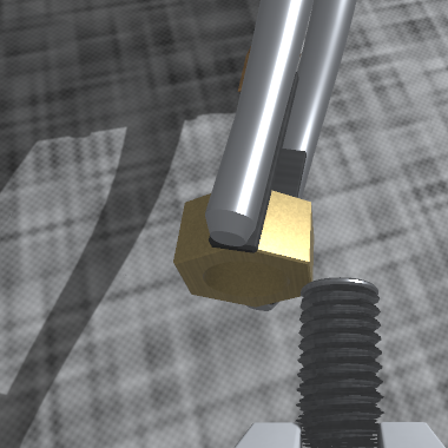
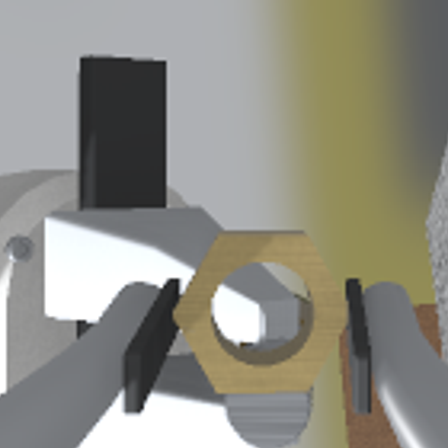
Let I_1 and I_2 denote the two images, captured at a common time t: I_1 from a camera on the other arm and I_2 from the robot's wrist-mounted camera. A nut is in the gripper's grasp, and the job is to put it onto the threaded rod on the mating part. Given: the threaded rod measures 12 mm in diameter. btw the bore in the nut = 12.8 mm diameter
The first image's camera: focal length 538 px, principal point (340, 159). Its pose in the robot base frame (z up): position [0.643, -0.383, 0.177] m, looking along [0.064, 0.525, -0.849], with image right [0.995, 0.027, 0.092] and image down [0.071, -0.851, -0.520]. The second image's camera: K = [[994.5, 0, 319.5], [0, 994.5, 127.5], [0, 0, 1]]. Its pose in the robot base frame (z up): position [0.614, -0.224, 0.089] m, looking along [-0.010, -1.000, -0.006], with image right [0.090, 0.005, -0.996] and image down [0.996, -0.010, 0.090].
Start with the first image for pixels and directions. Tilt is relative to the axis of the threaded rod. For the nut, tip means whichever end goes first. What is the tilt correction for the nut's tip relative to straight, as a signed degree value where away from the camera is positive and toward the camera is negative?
+5°
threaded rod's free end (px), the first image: (339, 289)
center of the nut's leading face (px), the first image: (246, 280)
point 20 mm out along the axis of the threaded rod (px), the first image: (339, 173)
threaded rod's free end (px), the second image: (267, 406)
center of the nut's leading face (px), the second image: (260, 302)
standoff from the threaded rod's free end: 0.1 cm
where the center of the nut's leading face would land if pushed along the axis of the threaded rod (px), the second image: (261, 301)
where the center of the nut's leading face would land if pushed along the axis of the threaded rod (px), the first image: (245, 287)
